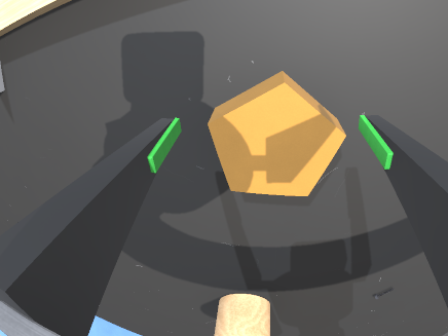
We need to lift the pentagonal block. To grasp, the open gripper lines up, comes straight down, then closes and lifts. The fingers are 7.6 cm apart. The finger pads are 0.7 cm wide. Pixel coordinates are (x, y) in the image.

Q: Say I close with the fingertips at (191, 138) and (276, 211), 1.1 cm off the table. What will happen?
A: A finger catches its edge, and pushes it aside.
